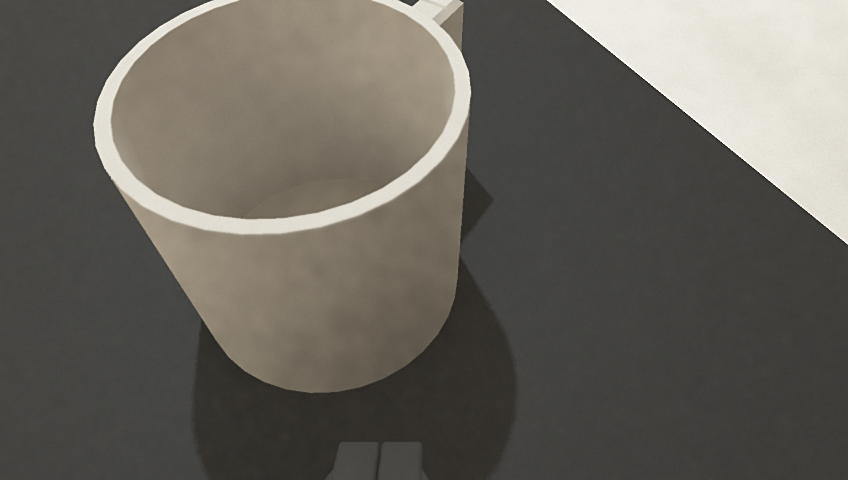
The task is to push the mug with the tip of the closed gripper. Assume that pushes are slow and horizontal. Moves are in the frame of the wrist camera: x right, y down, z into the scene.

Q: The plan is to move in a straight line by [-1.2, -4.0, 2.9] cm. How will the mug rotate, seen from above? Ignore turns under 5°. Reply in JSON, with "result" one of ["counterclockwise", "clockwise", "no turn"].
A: {"result": "no turn"}
